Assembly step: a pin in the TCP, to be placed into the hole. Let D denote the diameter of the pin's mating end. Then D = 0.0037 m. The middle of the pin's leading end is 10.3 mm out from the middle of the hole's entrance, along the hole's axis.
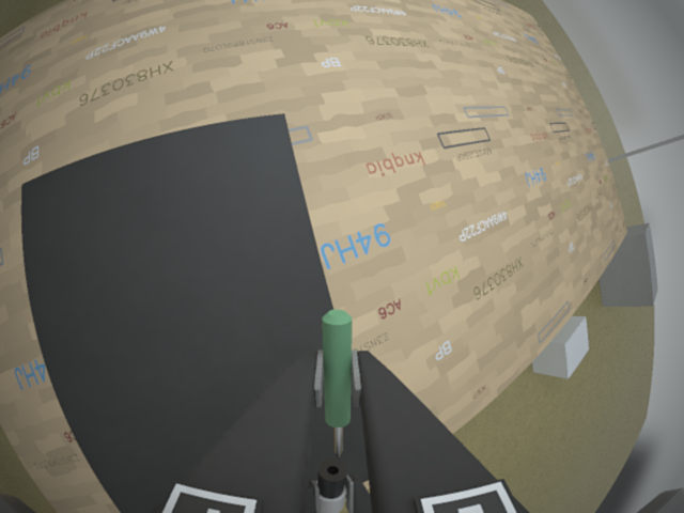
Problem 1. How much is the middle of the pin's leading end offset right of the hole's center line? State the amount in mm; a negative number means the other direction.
1.5

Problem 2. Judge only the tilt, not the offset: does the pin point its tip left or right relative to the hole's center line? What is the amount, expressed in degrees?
Right, 5°

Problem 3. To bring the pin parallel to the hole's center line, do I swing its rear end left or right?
Right
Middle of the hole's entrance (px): (333, 470)
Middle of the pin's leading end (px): (338, 457)
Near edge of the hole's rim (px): (332, 474)
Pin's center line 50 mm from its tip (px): (337, 366)
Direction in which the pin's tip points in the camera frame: [-0.01, 0.98, 0.21]
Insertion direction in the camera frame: [-0.10, 0.97, 0.21]
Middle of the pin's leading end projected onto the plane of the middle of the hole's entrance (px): (336, 470)
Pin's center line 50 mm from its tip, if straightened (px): (350, 366)
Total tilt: 5°
